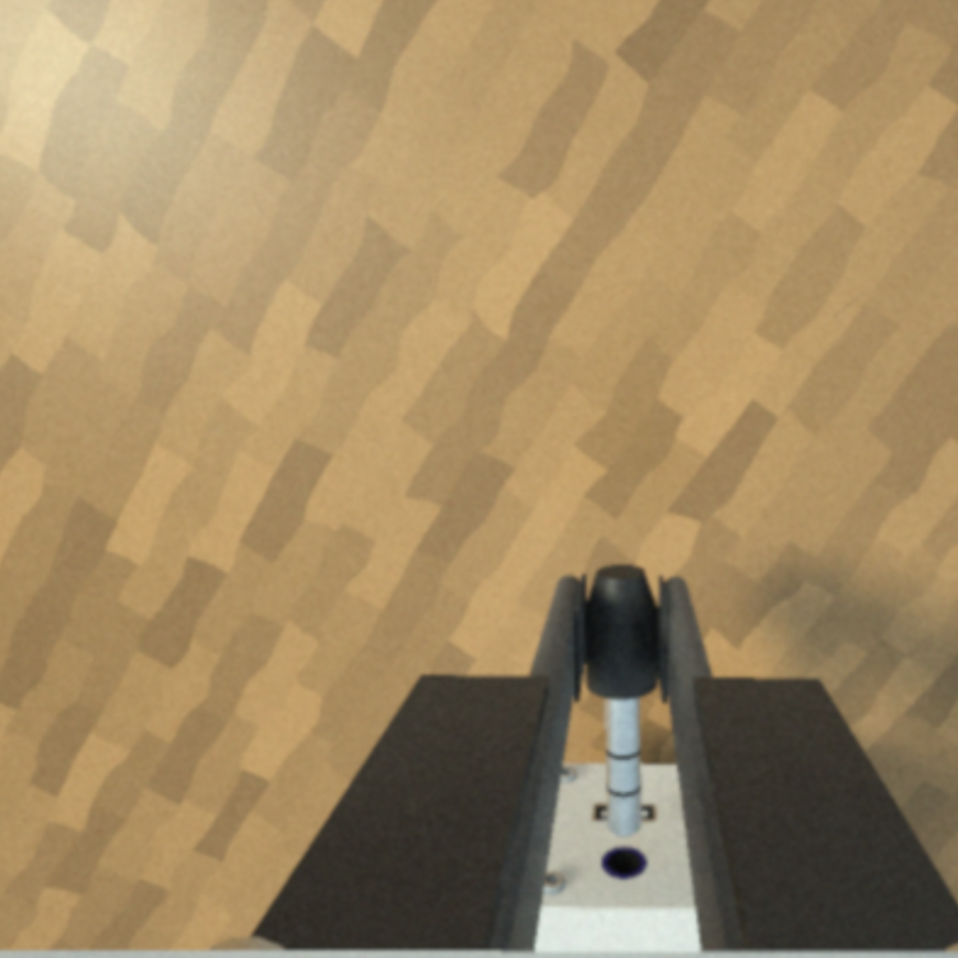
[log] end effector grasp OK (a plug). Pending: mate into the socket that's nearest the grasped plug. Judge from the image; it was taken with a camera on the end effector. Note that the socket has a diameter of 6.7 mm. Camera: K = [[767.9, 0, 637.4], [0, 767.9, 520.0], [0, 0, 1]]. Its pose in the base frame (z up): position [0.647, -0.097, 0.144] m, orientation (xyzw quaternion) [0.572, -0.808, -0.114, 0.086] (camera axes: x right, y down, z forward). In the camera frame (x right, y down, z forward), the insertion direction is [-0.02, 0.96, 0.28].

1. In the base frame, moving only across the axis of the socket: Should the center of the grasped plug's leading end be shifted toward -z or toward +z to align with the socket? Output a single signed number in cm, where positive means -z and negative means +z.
-0.06

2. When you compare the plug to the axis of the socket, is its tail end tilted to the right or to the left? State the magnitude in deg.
1.4 degrees left

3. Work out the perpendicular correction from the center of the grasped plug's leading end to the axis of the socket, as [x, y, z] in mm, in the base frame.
[0.0, 0.0, 0.6]

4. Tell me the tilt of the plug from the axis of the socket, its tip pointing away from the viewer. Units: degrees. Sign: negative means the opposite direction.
-2.3

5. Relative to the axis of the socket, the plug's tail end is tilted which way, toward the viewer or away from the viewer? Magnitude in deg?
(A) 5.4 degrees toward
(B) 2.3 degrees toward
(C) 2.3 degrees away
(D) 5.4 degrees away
C

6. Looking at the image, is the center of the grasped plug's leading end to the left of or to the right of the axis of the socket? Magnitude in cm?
0.00 cm
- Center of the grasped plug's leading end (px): [624, 829]
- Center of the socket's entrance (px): [624, 862]
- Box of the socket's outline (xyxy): [606, 850, 641, 875]
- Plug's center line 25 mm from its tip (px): [622, 708]
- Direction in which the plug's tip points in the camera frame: [0.01, 0.97, 0.24]
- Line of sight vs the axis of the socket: 49.6 degrees
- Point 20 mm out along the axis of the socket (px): [625, 770]
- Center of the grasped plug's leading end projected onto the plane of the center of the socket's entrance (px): [624, 860]
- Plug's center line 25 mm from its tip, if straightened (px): [626, 711]
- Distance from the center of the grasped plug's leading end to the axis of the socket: 0.06 cm
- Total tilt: 2.7 degrees
